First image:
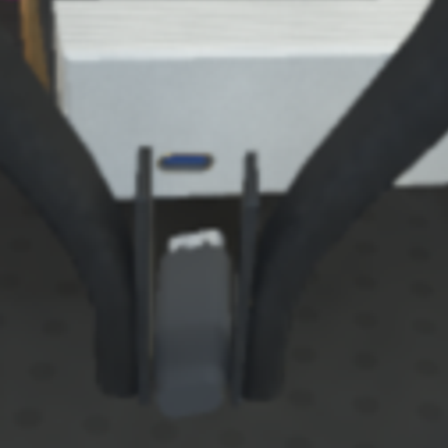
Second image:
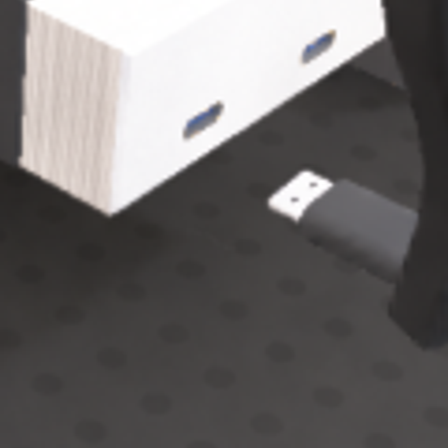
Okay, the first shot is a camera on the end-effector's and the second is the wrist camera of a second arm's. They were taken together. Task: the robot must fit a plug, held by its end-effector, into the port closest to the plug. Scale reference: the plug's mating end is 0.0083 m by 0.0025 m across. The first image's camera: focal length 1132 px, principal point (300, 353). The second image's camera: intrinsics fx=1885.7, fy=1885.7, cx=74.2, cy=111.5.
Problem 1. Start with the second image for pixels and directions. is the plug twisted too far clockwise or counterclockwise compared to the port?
counterclockwise
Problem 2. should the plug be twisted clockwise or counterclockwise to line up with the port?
clockwise
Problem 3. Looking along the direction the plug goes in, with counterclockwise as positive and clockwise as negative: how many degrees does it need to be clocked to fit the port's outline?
-14.7°
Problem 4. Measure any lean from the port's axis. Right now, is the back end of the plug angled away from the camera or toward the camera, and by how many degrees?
Toward the camera, 14.4 degrees
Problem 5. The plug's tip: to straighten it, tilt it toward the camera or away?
Toward, by 14.4°.
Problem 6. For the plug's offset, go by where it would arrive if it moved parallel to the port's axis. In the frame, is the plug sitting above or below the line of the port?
Below
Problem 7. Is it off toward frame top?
No
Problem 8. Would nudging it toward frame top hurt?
No
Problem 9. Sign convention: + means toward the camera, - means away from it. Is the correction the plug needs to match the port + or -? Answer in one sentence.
The correction is +.
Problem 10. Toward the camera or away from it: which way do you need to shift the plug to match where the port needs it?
Toward
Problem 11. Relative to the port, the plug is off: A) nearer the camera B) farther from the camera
B
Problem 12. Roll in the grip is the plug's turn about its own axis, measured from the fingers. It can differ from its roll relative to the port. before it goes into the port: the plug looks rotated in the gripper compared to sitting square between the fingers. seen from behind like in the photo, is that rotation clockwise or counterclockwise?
counterclockwise
